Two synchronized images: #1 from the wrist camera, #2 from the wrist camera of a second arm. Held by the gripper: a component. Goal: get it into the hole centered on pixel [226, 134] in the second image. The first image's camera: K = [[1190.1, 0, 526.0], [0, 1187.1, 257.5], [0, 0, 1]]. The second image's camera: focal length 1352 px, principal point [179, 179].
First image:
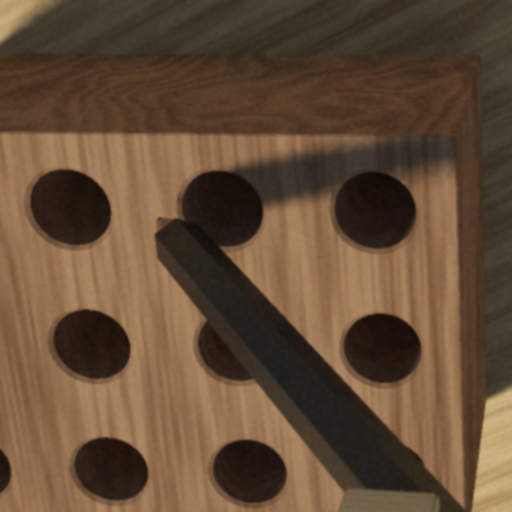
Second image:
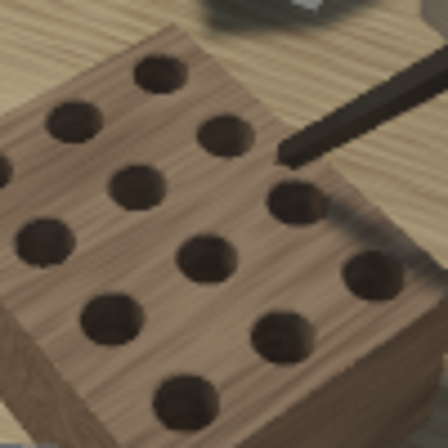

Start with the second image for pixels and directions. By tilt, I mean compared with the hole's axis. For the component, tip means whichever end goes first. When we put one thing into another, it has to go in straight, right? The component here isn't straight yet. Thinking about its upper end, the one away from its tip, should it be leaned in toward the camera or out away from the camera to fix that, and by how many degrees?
Out away from the camera, 27 degrees.

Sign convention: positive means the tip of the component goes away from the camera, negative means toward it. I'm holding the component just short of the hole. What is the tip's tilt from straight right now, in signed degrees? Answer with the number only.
27

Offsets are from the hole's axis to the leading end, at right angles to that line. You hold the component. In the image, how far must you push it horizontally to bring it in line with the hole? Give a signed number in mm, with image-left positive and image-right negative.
+12.2 mm

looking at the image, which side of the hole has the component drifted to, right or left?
right
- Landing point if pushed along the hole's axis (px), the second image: [273, 177]
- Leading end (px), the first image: [159, 219]
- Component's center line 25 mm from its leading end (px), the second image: [315, 140]
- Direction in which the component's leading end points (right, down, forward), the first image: [-0.52, -0.35, 0.78]
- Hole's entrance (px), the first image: [69, 209]

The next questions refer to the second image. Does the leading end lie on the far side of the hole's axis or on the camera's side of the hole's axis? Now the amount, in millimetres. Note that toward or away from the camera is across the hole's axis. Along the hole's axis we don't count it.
13.6 mm to the camera's side
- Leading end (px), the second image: [274, 163]
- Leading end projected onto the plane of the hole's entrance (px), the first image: [168, 209]
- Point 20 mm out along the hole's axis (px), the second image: [228, 79]
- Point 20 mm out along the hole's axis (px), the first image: [22, 250]
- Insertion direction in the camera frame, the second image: [0.01, 0.64, 0.77]

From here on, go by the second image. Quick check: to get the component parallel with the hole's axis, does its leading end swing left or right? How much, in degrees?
20° right

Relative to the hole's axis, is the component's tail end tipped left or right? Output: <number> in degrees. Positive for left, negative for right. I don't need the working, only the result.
-20
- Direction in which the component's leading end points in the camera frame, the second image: [-0.30, 0.19, 0.93]

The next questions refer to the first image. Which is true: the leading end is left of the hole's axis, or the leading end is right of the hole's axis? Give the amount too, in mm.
18.3 mm right

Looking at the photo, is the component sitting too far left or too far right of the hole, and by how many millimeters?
Too far right, 18.3 mm
